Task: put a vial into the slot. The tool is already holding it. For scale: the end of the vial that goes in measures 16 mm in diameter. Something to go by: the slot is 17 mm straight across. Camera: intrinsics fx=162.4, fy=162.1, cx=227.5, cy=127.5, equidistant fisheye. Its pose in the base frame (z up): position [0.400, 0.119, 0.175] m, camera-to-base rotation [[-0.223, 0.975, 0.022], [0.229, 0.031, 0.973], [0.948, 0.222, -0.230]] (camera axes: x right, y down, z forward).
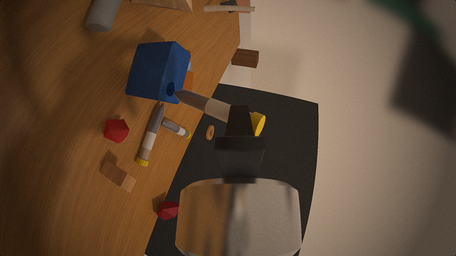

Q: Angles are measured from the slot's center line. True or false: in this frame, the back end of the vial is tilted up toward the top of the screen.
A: False
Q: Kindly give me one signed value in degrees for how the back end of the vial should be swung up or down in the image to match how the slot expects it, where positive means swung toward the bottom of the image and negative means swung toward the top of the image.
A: -8°
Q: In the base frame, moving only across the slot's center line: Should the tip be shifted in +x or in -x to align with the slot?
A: -x
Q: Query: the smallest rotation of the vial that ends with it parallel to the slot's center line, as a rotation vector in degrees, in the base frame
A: [-11, -10, 0]
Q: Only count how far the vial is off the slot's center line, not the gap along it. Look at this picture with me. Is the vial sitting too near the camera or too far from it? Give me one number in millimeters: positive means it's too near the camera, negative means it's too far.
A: +3.1 mm
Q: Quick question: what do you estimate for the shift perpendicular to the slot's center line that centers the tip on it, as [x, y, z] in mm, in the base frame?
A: [-3.7, 2.6, 0.0]
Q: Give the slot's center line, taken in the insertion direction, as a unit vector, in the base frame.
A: [0.00, 0.00, -1.00]
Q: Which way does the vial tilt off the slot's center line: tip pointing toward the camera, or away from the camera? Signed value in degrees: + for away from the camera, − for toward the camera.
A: 13
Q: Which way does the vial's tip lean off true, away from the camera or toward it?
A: Away
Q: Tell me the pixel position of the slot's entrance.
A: [171, 89]
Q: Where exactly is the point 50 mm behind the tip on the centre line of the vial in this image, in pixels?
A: [208, 105]
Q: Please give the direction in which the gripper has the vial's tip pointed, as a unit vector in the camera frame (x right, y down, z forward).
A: [-0.83, -0.37, 0.41]
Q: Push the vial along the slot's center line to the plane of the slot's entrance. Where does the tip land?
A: [169, 91]
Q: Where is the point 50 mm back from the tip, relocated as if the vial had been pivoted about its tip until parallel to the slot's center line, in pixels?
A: [215, 99]
